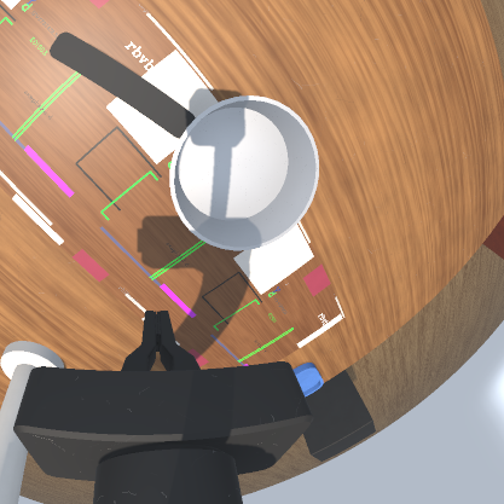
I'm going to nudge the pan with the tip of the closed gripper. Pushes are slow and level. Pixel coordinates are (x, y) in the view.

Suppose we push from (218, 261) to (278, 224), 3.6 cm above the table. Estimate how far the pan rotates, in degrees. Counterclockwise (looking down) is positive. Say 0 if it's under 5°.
29
